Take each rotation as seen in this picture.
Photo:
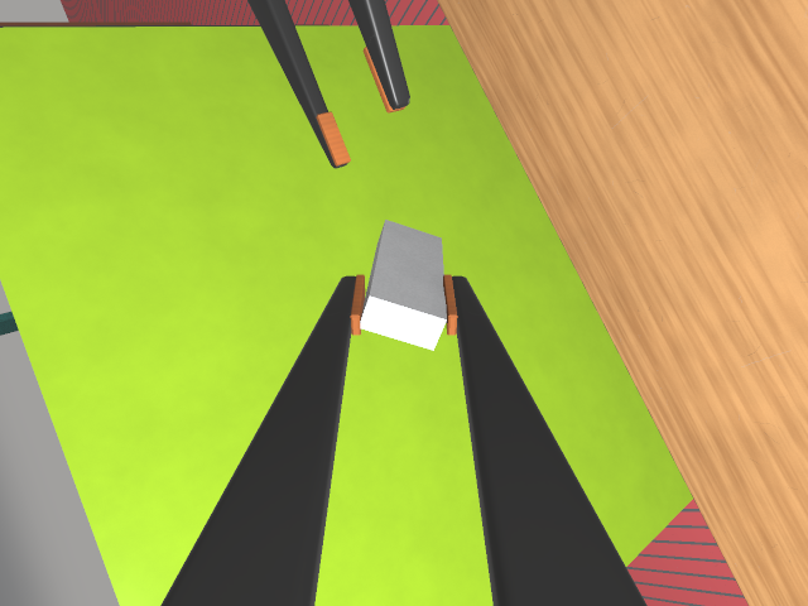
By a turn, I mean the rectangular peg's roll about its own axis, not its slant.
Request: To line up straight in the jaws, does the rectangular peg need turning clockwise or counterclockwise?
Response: Counterclockwise
